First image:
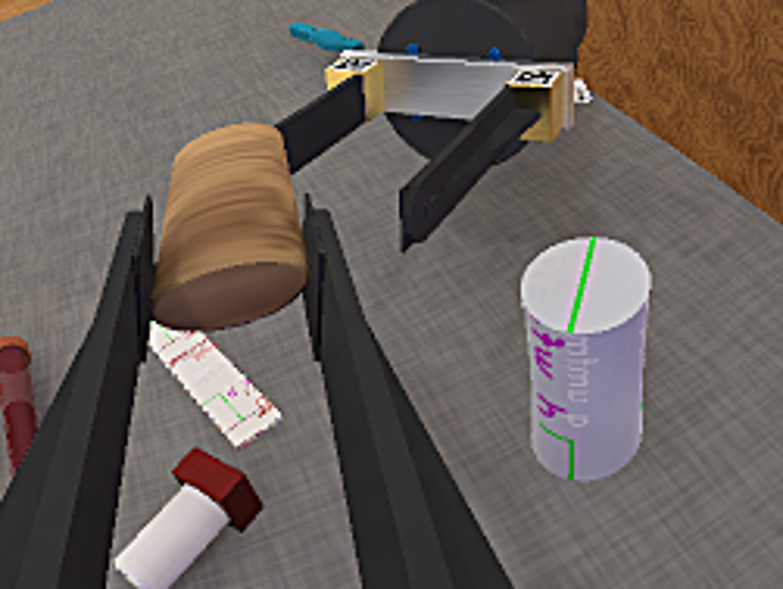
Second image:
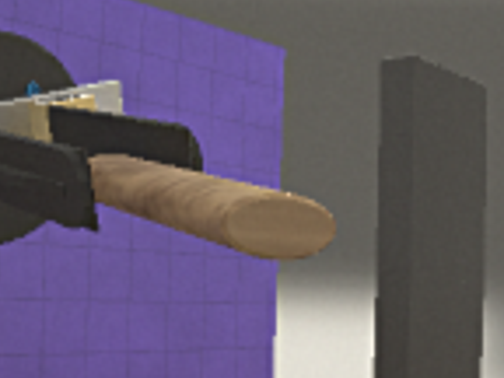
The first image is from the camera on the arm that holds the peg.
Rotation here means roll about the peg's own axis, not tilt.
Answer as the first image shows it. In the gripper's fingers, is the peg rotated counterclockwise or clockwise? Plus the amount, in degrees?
counterclockwise, 18°

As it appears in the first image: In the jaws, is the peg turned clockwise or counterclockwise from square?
counterclockwise

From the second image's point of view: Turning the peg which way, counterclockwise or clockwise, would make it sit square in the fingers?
counterclockwise
